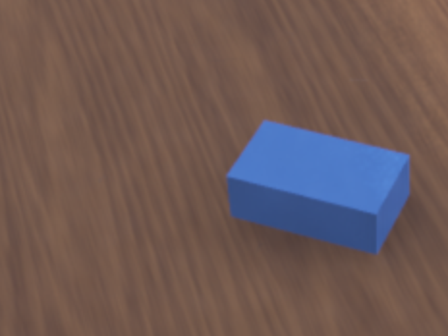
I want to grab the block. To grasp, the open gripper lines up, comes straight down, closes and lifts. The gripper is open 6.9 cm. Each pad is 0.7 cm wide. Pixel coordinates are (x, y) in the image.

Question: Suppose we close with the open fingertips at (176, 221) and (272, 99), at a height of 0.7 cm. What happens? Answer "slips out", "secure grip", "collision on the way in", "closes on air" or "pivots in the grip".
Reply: closes on air
